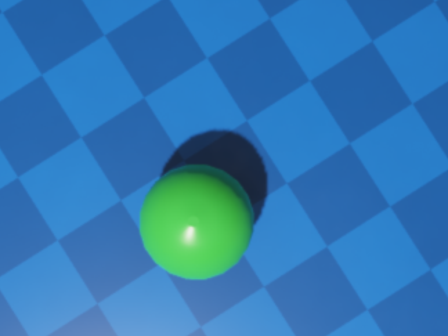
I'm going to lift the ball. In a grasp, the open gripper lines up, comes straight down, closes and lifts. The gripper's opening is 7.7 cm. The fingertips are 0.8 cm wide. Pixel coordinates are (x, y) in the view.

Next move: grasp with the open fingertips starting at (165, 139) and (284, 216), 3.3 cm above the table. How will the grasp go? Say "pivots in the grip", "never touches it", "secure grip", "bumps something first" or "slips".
slips
